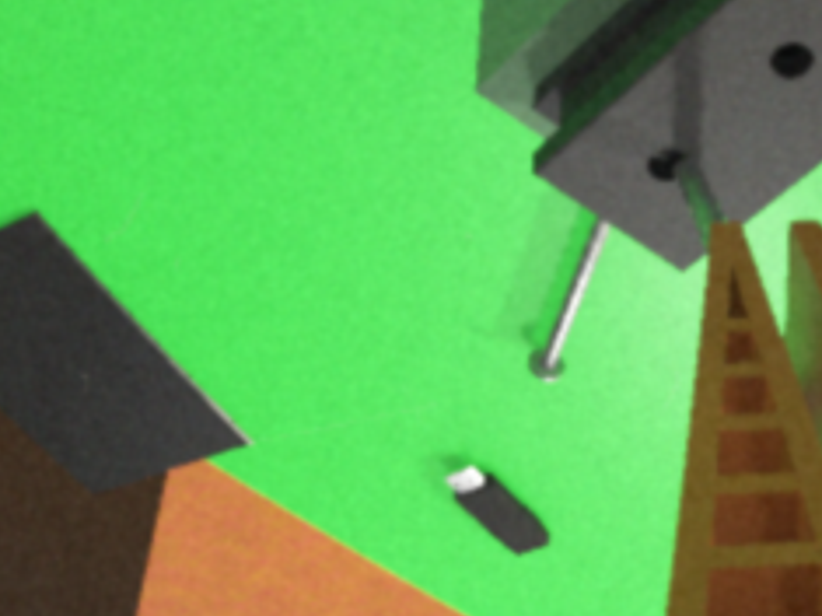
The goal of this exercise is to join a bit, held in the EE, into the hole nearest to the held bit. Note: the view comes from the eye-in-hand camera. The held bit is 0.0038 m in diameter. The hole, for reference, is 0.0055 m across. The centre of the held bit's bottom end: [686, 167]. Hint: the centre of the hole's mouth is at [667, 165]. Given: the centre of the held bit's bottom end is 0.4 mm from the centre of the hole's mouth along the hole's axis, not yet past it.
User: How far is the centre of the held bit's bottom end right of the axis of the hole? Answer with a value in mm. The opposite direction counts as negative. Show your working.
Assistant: Leading end at [686, 167], hole at [667, 165]
Gap along the axis ≈ 0.4 mm
Pushed straight in, it lands at [686, 165]
Its miss has a component of 18.8 px right
Scale that way ≈ 7.68 px/mm
Offset = 18.8 / 7.68 = 2.4 mm
Answer: +2.4
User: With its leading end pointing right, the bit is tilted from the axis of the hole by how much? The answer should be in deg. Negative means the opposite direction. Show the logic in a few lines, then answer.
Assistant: Leading end at [686, 167]
10 mm back along its center line: [708, 217]
If it were straight, that would be at [693, 218]
The difference has a component of 15.5 px right
At about 8.02 px/mm, that's 15.5 / 8.02 = 1.9 mm
Its tail end leans asin(1.9 / 10) = 11° that way, so its leading end points left
Answer: -11
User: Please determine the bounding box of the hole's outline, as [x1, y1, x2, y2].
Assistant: [646, 149, 688, 181]
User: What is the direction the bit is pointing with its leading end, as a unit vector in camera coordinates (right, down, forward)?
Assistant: [-0.21, -0.64, 0.74]
